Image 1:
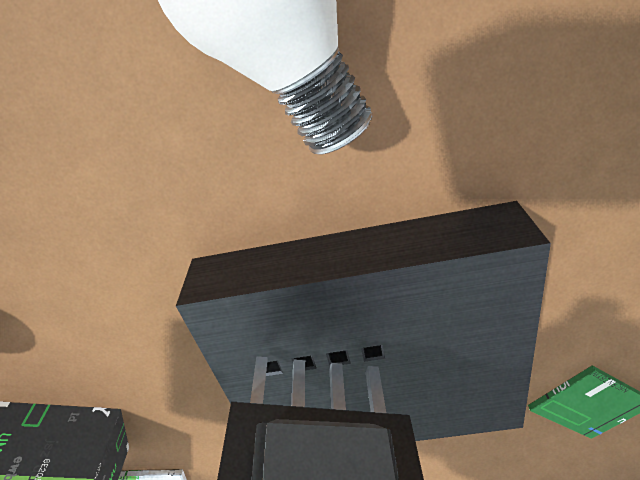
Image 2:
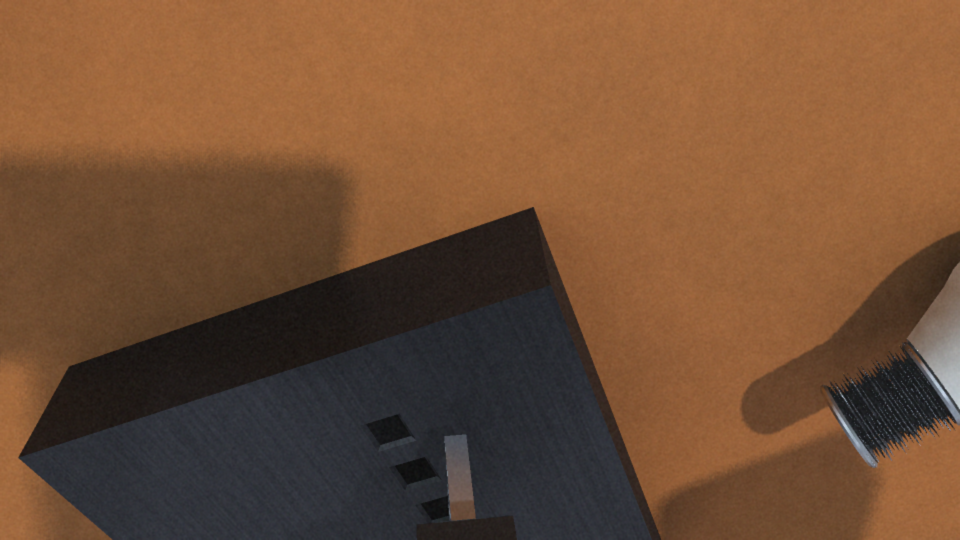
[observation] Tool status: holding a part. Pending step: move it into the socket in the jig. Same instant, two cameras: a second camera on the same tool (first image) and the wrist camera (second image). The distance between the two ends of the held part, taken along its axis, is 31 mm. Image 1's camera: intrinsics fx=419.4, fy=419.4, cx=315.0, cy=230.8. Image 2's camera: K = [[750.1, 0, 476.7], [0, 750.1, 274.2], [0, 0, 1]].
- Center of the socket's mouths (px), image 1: (321, 361)
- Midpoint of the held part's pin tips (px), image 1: (317, 365)
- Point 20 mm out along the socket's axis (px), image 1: (324, 448)
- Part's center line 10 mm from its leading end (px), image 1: (318, 406)
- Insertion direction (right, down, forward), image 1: [-0.02, -0.58, 0.82]
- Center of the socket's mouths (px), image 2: (428, 492)
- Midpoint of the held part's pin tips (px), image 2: (458, 511)
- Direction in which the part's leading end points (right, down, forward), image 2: [-0.10, -0.58, 0.81]
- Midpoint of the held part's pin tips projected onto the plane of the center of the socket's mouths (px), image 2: (457, 483)
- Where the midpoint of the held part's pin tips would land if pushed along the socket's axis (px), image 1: (317, 350)
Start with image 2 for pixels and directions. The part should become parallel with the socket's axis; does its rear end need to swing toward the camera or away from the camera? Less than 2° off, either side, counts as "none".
none
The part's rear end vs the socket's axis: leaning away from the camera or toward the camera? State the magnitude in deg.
Toward, 0.9°
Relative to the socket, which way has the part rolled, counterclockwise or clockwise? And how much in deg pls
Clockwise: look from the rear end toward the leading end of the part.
Clockwise, 19.6°
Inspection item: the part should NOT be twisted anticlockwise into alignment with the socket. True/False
False
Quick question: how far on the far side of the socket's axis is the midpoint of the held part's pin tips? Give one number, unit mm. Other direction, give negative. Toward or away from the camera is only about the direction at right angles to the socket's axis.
-1.6
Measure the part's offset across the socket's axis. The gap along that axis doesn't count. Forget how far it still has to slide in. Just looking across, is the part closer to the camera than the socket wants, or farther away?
closer
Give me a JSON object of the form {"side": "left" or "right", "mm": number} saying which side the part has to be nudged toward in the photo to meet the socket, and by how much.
{"side": "left", "mm": 3.7}
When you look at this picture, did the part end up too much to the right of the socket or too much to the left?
right
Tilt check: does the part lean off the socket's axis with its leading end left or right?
Left
